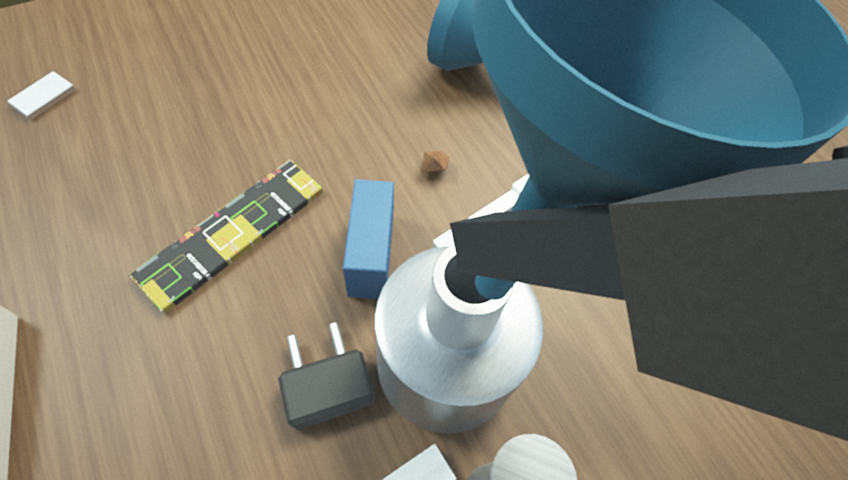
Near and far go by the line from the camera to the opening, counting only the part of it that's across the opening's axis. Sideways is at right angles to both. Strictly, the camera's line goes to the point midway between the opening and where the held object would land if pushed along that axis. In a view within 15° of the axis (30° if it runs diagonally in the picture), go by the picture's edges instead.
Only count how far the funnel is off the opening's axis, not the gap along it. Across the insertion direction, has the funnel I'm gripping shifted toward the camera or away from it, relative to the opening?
It has shifted toward the camera.
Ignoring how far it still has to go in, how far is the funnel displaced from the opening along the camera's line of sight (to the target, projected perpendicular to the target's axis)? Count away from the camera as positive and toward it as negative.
-6.5 mm
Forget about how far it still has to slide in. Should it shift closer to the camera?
No
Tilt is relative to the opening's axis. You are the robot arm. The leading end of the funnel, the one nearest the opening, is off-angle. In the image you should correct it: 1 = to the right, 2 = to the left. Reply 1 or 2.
1
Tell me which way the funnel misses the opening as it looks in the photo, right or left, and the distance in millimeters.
Right, 5.9 millimeters
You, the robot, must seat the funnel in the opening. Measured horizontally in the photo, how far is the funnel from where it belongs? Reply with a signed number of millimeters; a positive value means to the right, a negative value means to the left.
+5.9 mm
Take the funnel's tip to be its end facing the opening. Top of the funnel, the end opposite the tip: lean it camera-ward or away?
Camera-ward
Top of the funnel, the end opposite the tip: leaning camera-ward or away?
Away
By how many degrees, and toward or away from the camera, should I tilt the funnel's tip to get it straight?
5.7 degrees, away from the camera.
